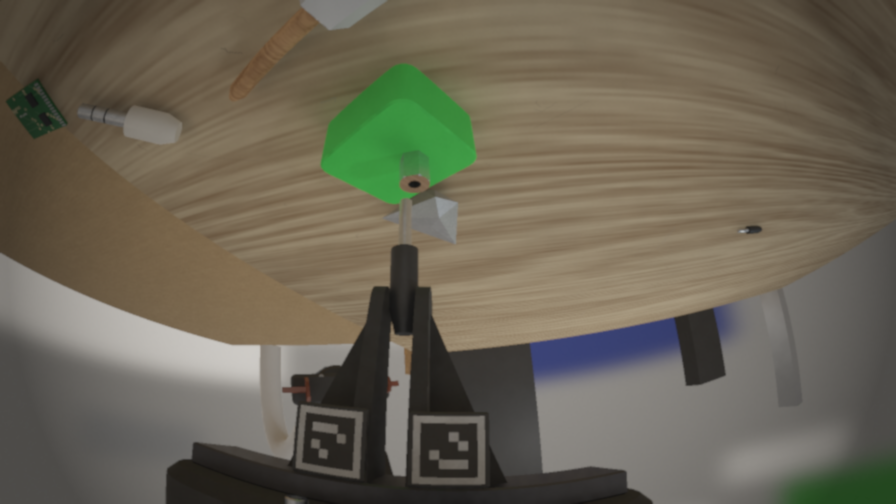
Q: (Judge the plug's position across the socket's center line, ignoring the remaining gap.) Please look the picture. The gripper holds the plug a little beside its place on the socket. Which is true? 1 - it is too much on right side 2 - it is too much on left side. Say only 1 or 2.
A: 2

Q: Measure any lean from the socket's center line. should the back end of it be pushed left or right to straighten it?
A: right
